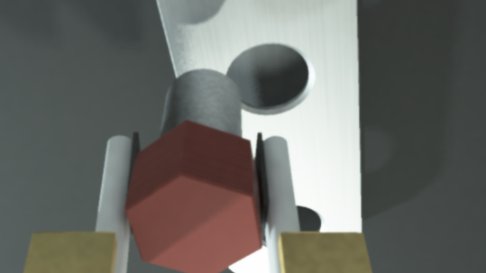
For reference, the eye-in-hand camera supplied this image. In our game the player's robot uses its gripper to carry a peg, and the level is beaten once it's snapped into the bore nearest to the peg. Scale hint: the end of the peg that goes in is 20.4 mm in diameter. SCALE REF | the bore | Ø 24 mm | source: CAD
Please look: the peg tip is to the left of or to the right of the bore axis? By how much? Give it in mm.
19.0 mm left
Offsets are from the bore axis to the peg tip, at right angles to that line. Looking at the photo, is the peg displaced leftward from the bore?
Yes
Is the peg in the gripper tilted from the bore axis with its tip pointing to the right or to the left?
right
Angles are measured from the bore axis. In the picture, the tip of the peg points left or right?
right
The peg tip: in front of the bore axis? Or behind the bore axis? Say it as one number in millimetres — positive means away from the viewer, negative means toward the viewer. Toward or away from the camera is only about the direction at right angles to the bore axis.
-6.5
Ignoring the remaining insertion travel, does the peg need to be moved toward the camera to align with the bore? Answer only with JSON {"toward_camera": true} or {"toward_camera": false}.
{"toward_camera": false}
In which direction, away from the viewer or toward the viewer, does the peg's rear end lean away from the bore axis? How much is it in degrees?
6° toward
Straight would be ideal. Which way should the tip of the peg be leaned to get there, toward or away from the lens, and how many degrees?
Toward the lens, 6°
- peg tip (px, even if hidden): [204, 97]
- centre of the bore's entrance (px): [269, 80]
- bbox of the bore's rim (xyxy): [229, 46, 310, 112]
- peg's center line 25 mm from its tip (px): [200, 152]
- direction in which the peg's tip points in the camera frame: [0.04, -0.56, 0.83]
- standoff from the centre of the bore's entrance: 14.2 mm
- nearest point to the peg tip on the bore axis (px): [274, 110]
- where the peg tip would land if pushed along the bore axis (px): [203, 68]
